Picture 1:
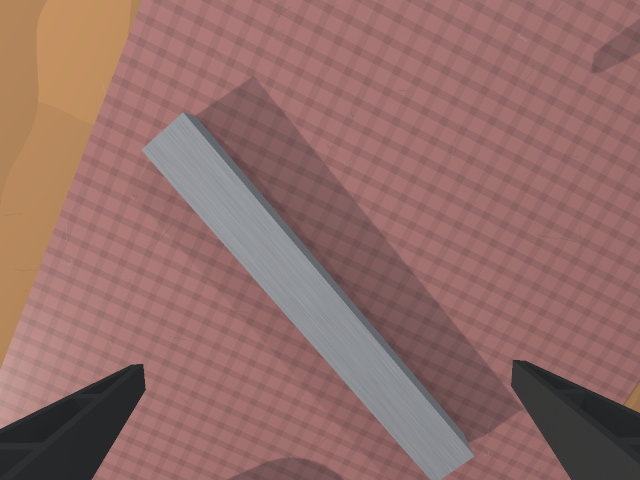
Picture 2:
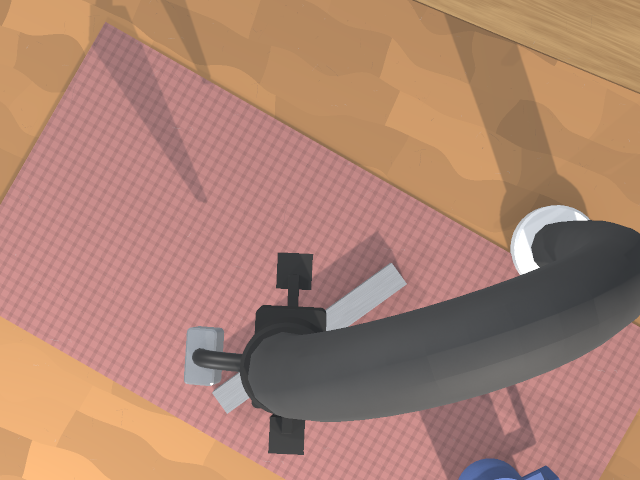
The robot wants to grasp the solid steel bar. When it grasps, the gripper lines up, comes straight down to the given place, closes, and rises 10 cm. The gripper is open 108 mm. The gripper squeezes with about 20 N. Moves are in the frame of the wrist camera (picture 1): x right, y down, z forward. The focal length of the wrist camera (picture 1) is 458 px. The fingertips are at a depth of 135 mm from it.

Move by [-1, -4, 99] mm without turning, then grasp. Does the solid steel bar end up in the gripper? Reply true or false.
false
